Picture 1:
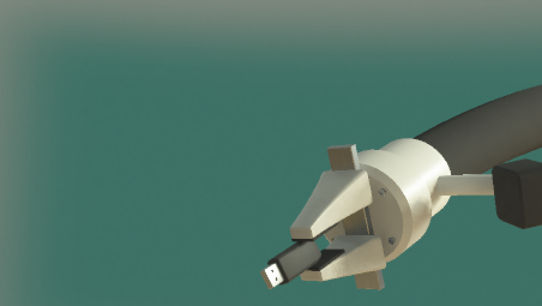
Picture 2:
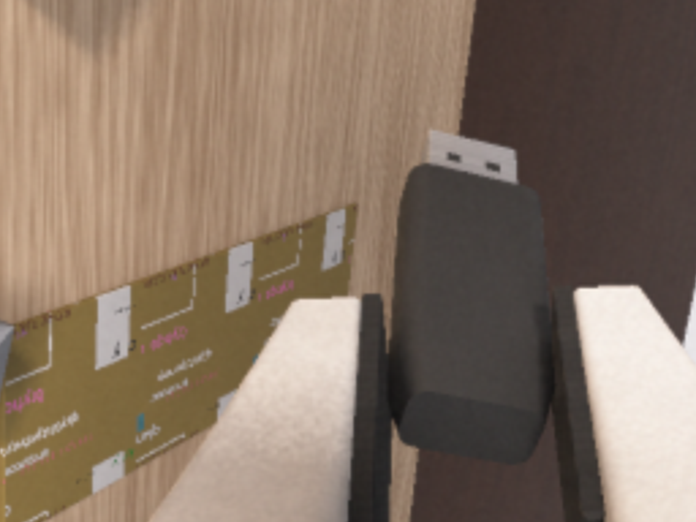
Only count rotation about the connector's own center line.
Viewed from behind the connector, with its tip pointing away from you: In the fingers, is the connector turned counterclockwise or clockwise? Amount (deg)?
18° clockwise
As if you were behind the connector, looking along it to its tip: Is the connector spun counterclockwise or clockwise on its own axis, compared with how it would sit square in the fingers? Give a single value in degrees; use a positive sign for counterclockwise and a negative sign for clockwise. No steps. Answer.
-18
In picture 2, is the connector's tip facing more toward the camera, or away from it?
away
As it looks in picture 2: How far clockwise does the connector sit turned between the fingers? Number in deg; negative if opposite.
18
